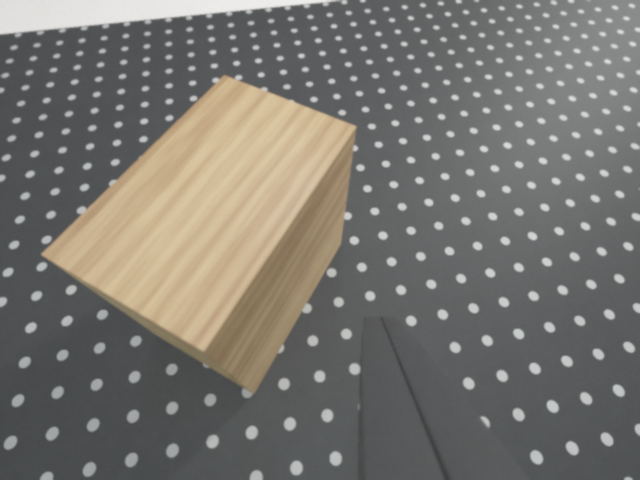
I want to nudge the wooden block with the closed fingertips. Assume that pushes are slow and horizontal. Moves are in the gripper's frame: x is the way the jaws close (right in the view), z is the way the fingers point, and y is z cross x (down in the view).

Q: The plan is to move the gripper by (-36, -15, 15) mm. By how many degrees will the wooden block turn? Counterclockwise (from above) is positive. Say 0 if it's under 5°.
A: 0

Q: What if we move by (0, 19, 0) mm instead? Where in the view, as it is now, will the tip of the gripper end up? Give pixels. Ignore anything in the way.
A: (375, 376)

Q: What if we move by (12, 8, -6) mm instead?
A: (420, 356)

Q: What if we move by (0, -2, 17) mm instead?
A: (372, 294)

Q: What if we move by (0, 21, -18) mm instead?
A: (385, 427)

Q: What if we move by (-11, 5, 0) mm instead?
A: (342, 337)
